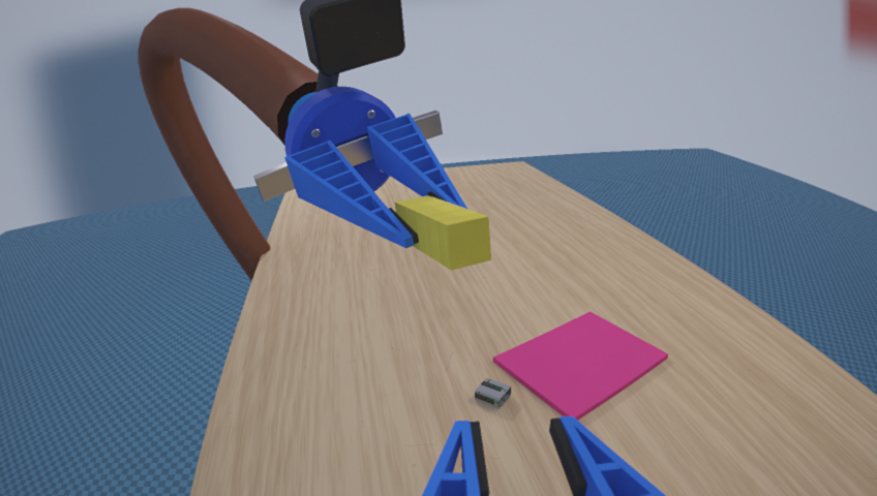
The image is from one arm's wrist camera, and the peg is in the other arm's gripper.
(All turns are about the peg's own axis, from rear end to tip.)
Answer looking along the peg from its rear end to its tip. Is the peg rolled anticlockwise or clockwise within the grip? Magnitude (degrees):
11° anticlockwise
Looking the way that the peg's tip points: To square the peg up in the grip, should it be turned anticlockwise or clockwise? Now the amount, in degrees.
11° clockwise
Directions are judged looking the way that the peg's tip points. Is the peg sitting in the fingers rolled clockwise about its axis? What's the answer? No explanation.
No
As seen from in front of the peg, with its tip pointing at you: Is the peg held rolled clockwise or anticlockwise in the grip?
Clockwise
